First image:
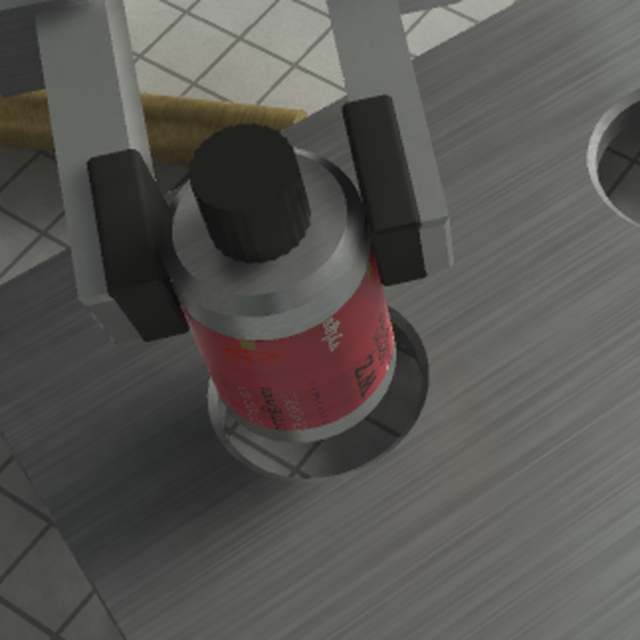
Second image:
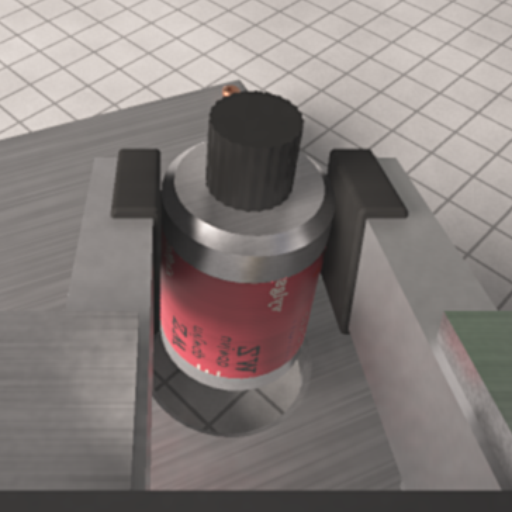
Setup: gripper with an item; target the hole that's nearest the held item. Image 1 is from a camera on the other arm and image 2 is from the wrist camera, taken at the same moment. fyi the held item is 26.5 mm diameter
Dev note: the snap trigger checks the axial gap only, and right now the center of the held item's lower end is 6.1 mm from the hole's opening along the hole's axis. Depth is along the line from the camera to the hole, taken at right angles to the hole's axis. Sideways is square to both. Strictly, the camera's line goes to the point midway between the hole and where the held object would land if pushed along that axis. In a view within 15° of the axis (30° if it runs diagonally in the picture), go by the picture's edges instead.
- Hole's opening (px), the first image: [318, 382]
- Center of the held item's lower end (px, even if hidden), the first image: [308, 367]
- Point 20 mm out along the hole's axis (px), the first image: [296, 309]
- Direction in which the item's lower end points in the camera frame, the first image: [0.01, 0.58, 0.82]
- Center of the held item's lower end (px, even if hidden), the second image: [230, 332]
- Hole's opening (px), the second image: [225, 353]
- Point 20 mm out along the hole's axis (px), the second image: [232, 293]
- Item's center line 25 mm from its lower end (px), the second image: [241, 244]
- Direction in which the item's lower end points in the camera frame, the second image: [0.00, 0.74, 0.67]
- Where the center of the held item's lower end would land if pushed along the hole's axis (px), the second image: [228, 349]
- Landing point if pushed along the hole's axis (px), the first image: [314, 388]
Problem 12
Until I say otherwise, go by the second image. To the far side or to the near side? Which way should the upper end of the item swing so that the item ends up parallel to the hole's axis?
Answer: Near side
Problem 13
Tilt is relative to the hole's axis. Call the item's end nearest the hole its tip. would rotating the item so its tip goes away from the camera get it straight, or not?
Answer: yes
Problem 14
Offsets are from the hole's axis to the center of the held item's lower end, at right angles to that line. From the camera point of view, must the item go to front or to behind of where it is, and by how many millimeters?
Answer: To front, 1.0 mm
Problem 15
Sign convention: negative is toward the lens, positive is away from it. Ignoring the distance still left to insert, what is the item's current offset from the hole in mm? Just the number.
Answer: 1.0
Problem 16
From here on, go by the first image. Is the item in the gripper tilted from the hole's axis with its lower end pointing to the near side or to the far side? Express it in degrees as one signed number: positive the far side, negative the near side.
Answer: 3
